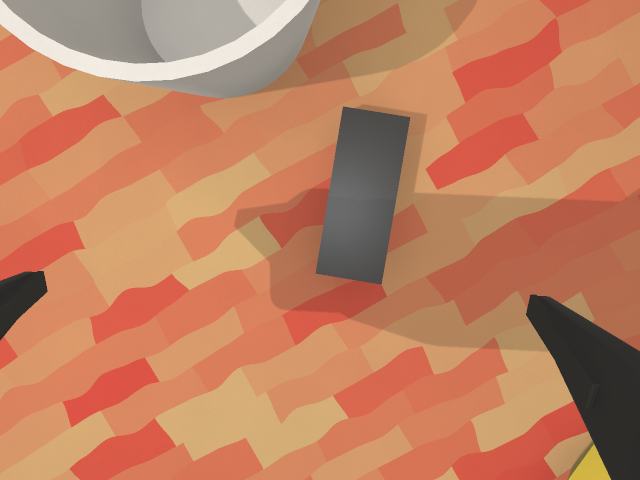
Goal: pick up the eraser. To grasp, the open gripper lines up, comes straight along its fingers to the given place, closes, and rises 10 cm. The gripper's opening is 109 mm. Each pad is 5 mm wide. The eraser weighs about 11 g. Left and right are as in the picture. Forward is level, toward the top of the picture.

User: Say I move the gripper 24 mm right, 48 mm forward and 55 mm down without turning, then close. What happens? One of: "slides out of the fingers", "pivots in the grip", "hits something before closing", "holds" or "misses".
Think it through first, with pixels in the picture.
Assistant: Open fingertips: (209, 112) and (541, 126)
Their height above the table: 7 mm
Way in: clear.
The fingers overlap it by 6 mm from their tips.
Width at the pads: 22 mm
Once gripped, the pads press on it head-on.
Weight: about 11 g
Center of mass: (361, 196)
The pads can hold that.
Answer: holds

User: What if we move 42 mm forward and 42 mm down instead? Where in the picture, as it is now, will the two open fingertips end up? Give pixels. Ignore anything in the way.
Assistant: (119, 127) and (477, 141)

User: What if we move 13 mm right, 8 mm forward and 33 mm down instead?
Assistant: (153, 236) and (528, 253)

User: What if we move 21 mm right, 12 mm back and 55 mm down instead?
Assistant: (200, 293) and (526, 309)

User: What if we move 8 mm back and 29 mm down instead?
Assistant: (105, 295) and (486, 314)

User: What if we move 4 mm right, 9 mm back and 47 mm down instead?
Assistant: (142, 289) and (482, 305)

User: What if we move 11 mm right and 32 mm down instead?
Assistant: (146, 266) and (525, 284)
